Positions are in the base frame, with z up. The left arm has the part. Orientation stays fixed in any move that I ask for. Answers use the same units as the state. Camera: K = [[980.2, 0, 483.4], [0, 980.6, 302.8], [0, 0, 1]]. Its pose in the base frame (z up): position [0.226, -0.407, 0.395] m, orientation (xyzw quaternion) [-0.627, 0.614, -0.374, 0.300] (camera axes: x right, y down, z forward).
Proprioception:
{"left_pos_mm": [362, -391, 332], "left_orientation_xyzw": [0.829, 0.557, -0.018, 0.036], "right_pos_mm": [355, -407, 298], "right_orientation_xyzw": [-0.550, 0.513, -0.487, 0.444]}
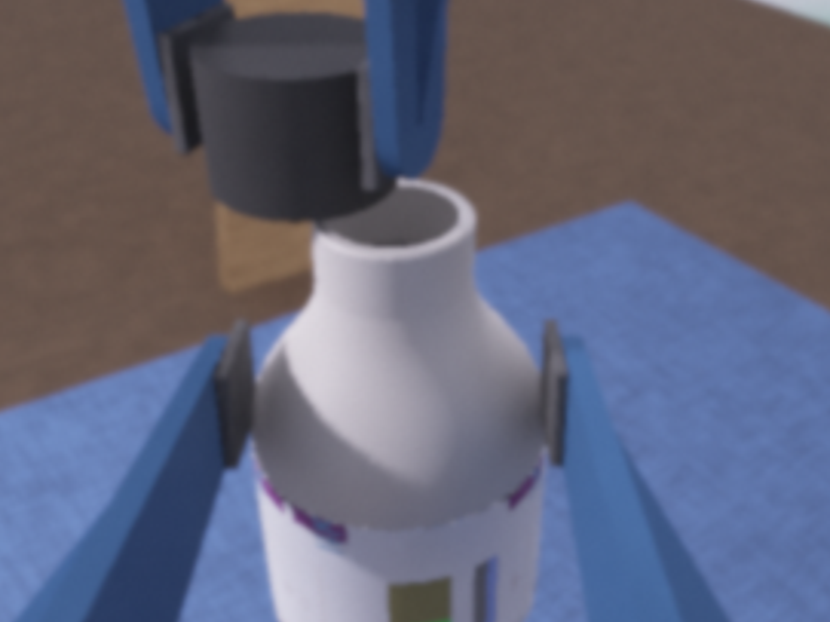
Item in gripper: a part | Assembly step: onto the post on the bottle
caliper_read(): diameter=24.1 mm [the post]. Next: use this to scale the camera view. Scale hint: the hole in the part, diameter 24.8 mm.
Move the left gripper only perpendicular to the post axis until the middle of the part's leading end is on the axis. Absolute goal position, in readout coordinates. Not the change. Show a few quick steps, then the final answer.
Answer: Now at [362, -391, 332]
Move by [-8, -14, 1]
x: 362 - 8 = 354
y: -391 - 14 = -405
z: 332 + 1 = 333
Answer: [354, -405, 333]
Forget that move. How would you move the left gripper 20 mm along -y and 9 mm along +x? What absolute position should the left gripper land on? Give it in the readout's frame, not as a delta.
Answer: [371, -411, 332]
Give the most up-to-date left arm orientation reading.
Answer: [0.829, 0.557, -0.018, 0.036]
